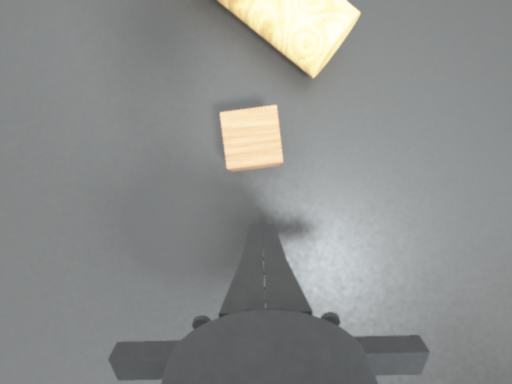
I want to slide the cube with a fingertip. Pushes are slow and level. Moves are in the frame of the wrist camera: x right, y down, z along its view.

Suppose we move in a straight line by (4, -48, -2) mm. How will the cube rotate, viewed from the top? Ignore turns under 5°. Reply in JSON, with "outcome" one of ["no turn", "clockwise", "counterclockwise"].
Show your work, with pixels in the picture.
The push goes from (262, 235) to (269, 147).
In the picture, it goes mostly up.
The center of mass is at (252, 141).
The push's line passes right of the center of mass.
Pushing up, right of the center of mass, turns it counterclockwise.
Answer: {"outcome": "counterclockwise"}
